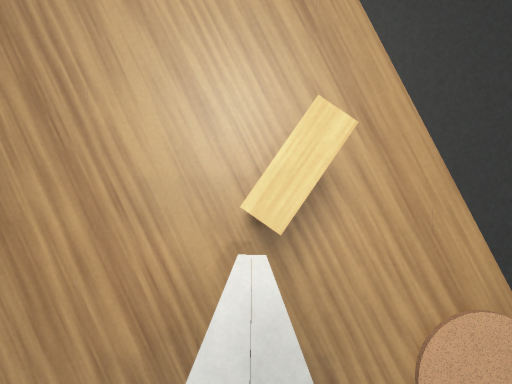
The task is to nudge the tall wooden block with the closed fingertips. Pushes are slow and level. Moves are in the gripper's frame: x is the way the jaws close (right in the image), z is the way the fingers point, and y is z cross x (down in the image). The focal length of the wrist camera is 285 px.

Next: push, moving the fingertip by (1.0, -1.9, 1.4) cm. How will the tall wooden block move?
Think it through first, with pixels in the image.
The push goes from (251, 265) to (272, 216).
In the image, it goes mostly up.
The center of mass is at (289, 173). Projected to the push's height, it's at (293, 170).
The push's line passes through the center of mass.
Pushing up, through the center of mass, slides it with almost no turn.
Answer: It slides along with almost no turn.
